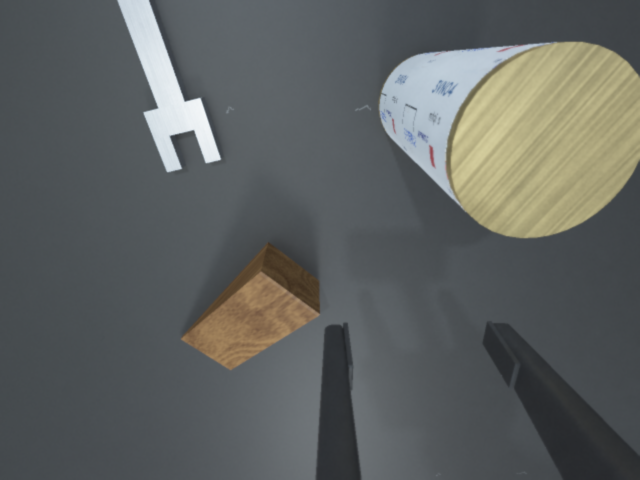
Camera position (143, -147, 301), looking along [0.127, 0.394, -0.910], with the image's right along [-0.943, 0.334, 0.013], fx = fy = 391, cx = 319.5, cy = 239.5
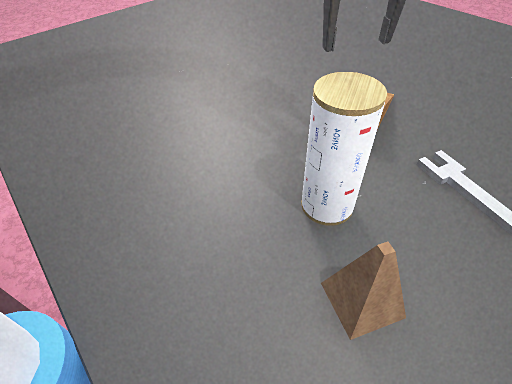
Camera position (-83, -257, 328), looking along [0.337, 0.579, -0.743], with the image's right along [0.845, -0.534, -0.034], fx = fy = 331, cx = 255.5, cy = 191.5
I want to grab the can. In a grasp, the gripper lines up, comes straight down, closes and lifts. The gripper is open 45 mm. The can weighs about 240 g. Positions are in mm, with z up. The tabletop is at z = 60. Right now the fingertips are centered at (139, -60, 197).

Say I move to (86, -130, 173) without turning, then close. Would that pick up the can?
No.

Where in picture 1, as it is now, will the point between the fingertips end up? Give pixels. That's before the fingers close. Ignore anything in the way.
(516, 50)

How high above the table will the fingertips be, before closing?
113 mm
